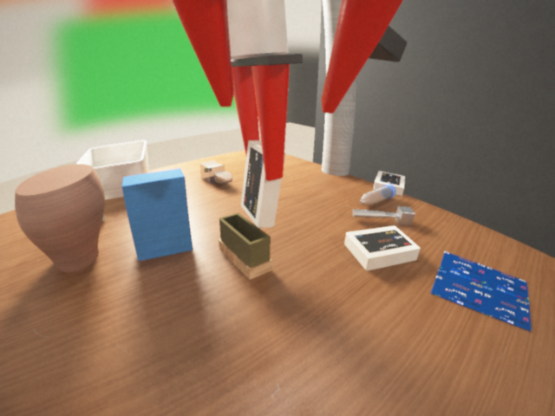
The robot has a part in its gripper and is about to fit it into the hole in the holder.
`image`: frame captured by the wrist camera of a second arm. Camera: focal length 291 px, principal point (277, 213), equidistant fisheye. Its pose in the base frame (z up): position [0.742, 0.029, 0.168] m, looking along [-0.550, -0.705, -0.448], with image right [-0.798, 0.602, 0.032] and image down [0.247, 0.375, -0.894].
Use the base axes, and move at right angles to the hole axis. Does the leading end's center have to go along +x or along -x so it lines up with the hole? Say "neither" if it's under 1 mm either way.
+x
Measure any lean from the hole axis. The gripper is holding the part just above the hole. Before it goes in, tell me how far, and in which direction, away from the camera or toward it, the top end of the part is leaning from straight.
4 degrees, away from the camera
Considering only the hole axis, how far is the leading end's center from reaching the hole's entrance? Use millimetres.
7.2 mm
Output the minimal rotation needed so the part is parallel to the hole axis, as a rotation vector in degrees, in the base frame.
[0, 8, 0]
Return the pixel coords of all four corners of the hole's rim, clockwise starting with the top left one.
(222, 218), (237, 214), (266, 236), (250, 242)
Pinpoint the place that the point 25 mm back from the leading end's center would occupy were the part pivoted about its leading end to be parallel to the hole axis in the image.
(256, 191)
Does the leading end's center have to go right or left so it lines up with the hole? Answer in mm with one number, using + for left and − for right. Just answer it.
12.1
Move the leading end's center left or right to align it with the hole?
left
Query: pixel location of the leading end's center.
(256, 216)
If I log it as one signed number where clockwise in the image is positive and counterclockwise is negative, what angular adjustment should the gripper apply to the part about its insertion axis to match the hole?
-14°
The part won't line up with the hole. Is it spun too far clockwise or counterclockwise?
It's spun 14° too far clockwise.
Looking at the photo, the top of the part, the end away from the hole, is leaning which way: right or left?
right
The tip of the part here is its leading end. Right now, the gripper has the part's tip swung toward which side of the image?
Left
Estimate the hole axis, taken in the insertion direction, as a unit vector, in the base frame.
[0.00, 0.00, -1.00]
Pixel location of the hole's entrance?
(243, 227)
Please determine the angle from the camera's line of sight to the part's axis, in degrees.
67
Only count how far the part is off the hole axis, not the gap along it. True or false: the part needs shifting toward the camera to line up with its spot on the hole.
True
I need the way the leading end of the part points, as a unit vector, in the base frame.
[0.14, -0.01, -0.99]
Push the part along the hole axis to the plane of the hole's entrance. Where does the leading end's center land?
(256, 223)
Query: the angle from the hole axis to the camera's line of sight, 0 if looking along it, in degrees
61
